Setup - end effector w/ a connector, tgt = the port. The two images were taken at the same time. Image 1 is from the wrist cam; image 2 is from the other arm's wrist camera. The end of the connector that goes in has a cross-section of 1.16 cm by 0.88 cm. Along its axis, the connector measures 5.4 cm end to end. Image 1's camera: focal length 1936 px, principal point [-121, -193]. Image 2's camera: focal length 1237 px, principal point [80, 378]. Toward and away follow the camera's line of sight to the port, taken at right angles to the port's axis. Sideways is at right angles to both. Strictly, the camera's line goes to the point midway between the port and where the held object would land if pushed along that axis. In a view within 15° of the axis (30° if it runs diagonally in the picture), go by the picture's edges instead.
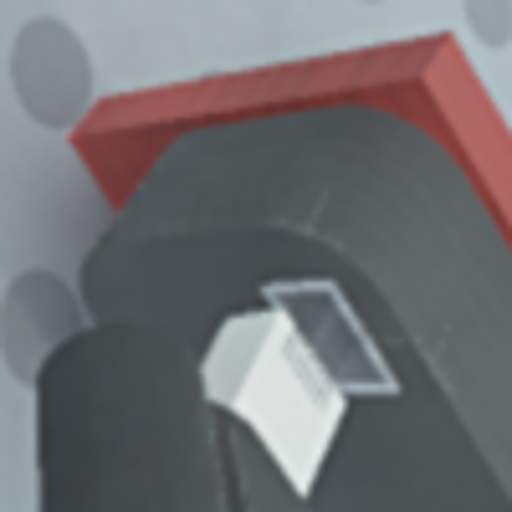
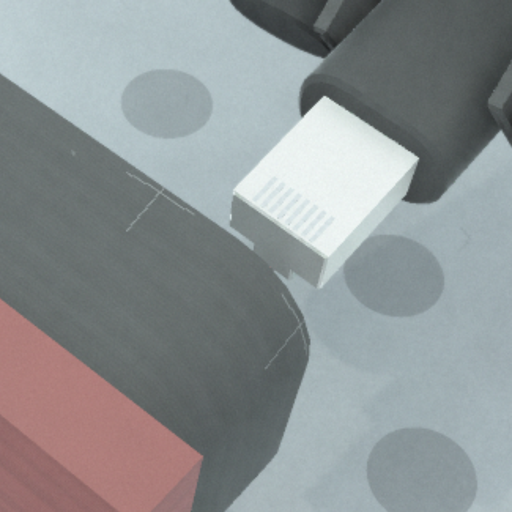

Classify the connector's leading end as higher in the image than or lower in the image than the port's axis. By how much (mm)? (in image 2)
3 mm lower

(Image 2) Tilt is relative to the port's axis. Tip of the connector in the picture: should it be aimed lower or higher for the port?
higher

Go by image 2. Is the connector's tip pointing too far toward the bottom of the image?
Yes
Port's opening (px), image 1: [329, 337]
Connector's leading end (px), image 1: [286, 359]
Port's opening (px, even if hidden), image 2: [194, 273]
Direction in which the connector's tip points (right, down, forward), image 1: [0.48, -0.47, 0.74]
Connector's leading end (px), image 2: [275, 241]
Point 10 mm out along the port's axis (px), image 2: [256, 213]
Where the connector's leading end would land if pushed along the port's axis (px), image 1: [319, 306]
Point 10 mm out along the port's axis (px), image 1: [287, 407]

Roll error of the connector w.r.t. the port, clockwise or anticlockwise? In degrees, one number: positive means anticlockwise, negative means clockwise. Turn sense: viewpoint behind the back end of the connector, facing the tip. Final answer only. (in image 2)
+2

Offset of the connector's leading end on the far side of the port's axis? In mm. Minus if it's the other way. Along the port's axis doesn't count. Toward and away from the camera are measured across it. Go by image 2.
-2

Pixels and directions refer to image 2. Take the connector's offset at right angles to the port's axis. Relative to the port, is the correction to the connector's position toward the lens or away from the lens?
Away from the lens
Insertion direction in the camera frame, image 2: [-0.67, 0.64, -0.38]

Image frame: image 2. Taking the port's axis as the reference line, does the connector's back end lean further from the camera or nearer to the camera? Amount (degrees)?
7° nearer
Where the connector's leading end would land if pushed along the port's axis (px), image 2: [227, 289]
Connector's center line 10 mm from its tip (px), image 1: [251, 431]
